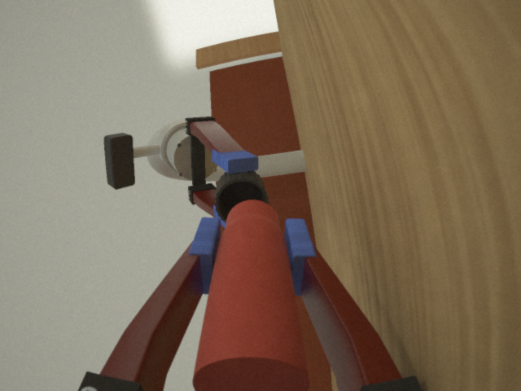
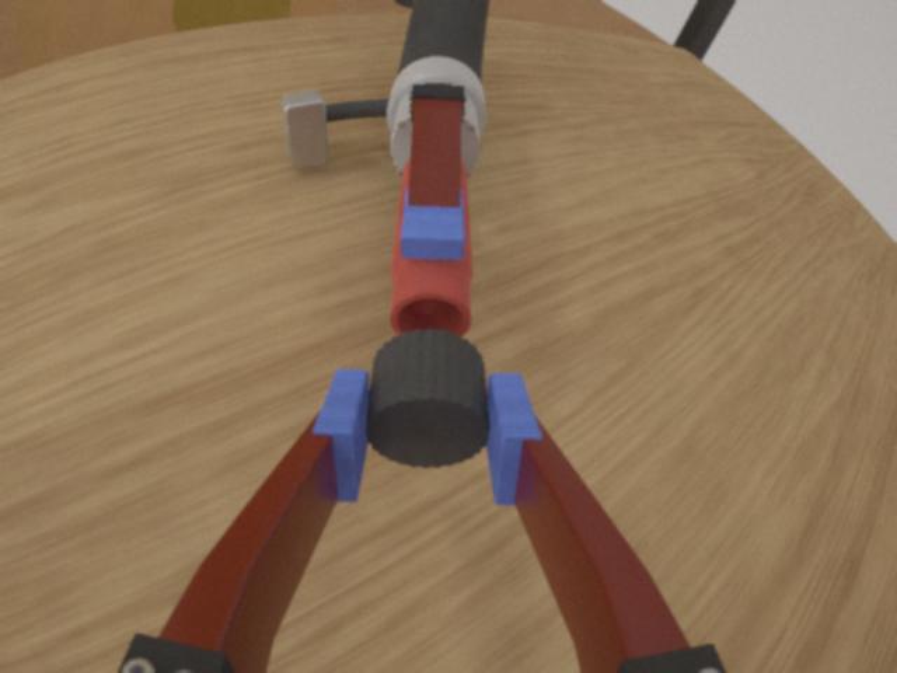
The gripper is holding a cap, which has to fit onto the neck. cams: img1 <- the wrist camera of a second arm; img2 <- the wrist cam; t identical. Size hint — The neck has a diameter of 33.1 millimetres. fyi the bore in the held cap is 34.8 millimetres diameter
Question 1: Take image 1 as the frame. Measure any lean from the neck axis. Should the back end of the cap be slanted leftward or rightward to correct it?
It should be slanted rightward.

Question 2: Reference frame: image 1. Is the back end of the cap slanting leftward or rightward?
It slants leftward.
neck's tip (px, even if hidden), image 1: (252, 223)
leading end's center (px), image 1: (241, 203)
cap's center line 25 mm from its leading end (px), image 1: (240, 191)
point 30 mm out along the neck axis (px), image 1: (253, 204)
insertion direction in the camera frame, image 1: [0.02, 0.38, -0.93]
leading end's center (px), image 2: (428, 369)
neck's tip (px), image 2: (430, 322)
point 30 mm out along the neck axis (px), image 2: (428, 383)
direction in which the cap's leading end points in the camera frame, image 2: [-0.01, -0.70, 0.71]
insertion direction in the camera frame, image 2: [0.00, -0.76, 0.65]
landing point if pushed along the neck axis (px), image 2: (430, 308)
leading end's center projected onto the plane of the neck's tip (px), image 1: (239, 223)

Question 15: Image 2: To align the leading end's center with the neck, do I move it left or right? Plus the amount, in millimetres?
right, 0.2 mm

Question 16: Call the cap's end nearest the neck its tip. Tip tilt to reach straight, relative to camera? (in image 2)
5° toward the camera.

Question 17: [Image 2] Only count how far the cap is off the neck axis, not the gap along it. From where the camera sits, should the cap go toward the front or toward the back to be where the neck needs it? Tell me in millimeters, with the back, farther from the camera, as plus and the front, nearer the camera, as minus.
+8.2 mm
